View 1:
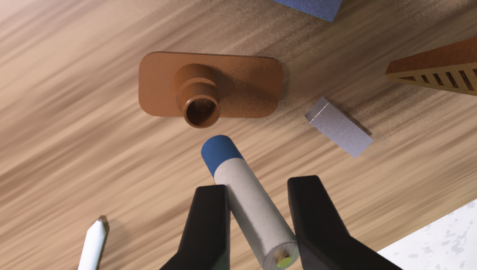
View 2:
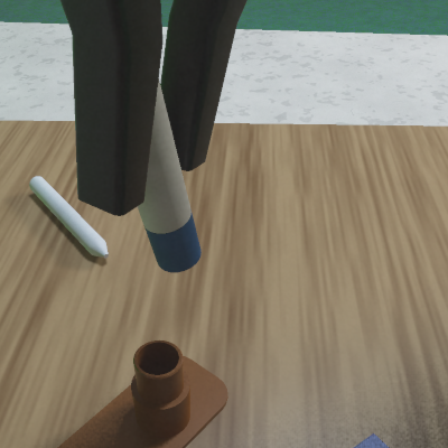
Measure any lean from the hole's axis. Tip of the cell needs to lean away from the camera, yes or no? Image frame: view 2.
No

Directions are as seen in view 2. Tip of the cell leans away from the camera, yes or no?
Yes

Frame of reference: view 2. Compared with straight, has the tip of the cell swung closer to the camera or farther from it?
farther

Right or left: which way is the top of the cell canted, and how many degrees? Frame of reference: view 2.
Left, 11.1 degrees

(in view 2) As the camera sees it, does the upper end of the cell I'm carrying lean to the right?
No

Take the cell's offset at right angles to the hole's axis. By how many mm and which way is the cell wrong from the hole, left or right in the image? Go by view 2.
7.2 mm right

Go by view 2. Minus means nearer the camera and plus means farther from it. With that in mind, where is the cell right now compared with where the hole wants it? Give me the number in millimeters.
-5.2 mm

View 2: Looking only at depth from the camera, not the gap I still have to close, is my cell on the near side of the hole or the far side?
It's on the near side.

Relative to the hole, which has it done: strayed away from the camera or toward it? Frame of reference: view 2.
toward
